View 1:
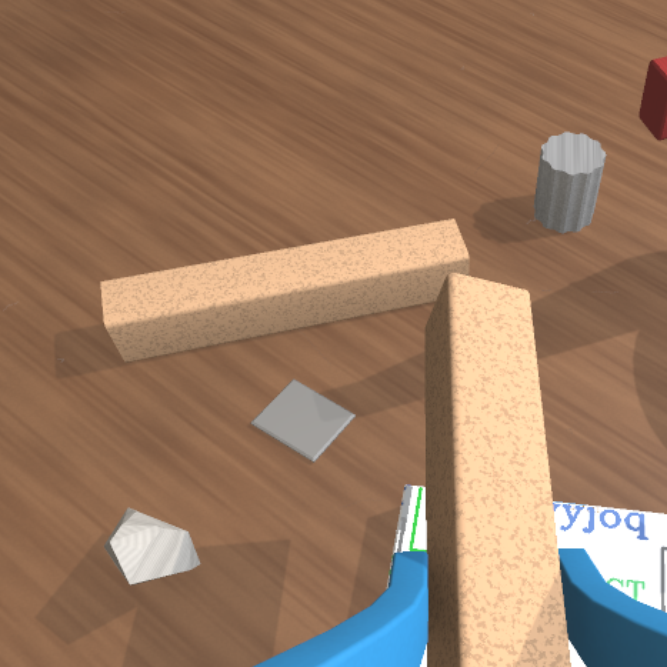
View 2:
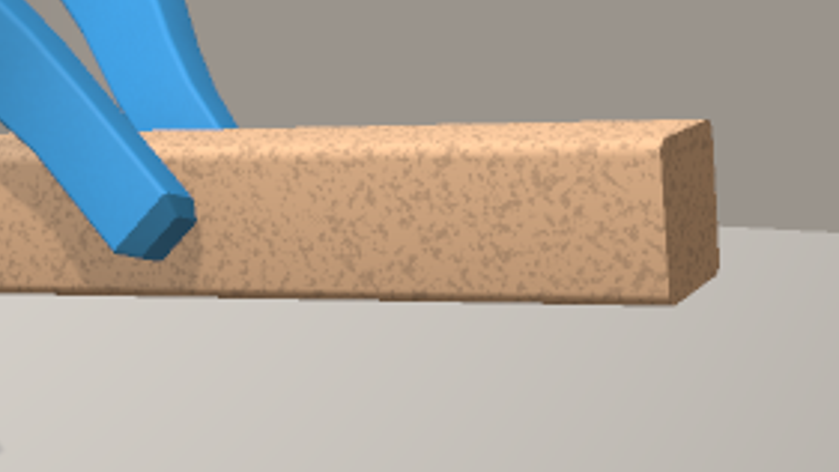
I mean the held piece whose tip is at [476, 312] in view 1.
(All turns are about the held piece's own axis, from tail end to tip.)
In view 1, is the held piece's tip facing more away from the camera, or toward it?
away

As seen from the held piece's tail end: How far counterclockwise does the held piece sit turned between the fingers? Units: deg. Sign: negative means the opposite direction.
-17

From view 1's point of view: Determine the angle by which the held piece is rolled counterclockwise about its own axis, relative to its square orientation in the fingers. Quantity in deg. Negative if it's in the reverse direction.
-17
